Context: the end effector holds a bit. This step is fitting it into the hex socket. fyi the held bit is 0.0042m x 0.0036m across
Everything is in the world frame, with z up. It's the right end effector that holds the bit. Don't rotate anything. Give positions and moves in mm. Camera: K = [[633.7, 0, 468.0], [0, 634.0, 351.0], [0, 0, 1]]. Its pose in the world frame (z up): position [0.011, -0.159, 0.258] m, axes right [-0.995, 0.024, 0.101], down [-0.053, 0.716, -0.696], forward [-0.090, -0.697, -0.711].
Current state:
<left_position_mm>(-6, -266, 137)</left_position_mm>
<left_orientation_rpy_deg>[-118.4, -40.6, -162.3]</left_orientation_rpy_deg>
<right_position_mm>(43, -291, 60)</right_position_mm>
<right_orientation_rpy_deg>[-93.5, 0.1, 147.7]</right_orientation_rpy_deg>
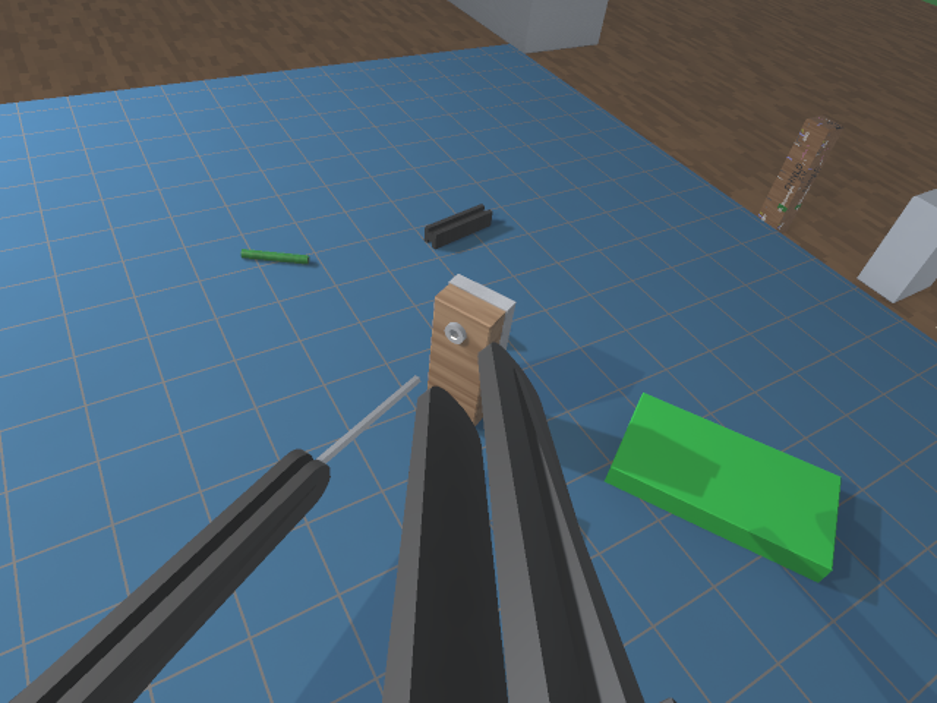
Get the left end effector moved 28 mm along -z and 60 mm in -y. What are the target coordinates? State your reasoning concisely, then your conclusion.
Now at (-6, -266, 137)
Move by (0, -60, -28)
x: -6 + 0 = -6
y: -266 - 60 = -326
z: 137 - 28 = 109
=> (-6, -326, 109)
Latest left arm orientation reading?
[-118.4, -40.6, -162.3]
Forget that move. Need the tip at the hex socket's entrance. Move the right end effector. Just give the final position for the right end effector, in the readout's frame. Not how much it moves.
(28, -309, 70)
